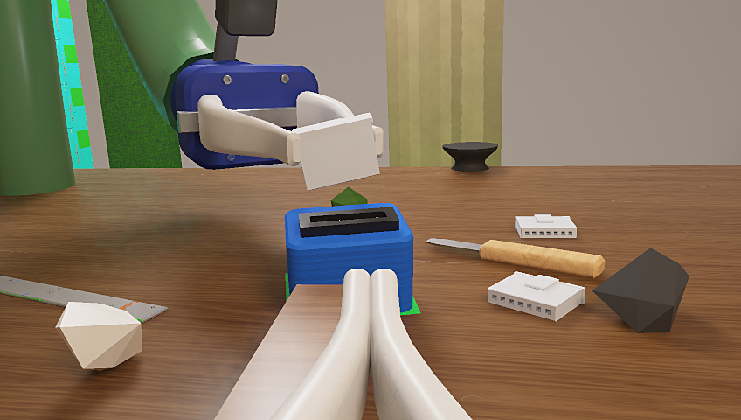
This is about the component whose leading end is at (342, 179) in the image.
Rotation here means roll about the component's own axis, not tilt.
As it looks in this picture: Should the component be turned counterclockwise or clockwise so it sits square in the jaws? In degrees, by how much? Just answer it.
17 degrees counterclockwise

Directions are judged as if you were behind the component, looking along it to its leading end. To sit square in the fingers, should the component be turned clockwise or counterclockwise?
Counterclockwise
